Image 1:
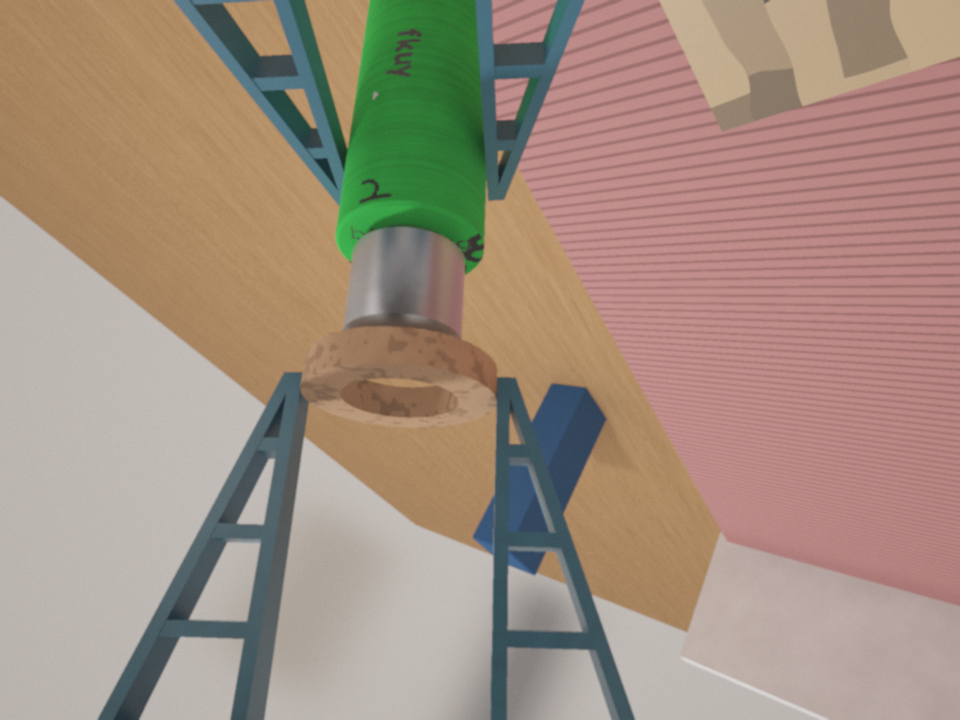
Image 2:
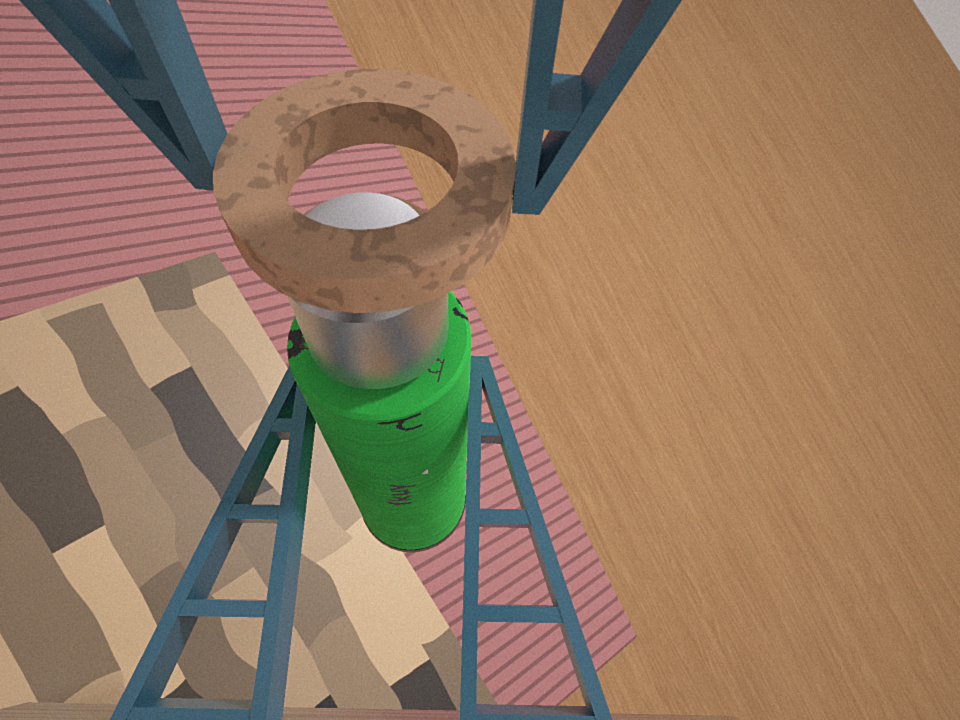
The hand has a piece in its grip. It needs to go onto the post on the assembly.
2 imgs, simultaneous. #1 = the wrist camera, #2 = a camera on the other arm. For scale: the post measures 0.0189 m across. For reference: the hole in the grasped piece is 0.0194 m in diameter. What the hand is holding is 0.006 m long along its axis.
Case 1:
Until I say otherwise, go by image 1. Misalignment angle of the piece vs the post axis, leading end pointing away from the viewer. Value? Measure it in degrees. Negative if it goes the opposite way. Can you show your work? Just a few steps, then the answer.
If it were straight, the piece would be seen about 68° from end-on
It's seen about 68° from end-on
Its rear end leans 68 - 68 = 0°
=> 0
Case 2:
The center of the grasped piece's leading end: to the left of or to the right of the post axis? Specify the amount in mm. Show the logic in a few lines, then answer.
Leading end at (402, 367), post at (401, 351)
Gap along the axis ≈ 0.1 mm
Pushed straight on, it lands at (402, 366)
Its miss has a component of 2.7 px to the right
Scale that way ≈ 6.21 px/mm
Offset = 2.7 / 6.21 = 0.4 mm
=> right, 0.4 mm
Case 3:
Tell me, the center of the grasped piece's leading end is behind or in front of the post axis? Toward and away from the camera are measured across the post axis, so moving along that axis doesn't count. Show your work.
Image 1: leading end at (402, 367), post at (401, 351)
Image 2: leading end at (373, 201), post at (360, 241)
Let g be the gap along the axis, d the offset away from image 1's camera, and s the offset to the right in image 1
s ≈ 0.4 mm
In image 1 it looks 2.5 mm out along the axis: 0.92 g + 0.4 d = 2.5
In image 2 it looks 2.4 mm across the axis (right is positive): 0.46 d - 0.89 s = 2.4
Solving: g = 0.1 mm, d = 6.0 mm
=> behind
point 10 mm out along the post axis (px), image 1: (396, 412)
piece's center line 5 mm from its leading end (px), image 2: (368, 166)
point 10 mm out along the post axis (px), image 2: (345, 169)
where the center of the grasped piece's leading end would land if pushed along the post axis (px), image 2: (373, 202)
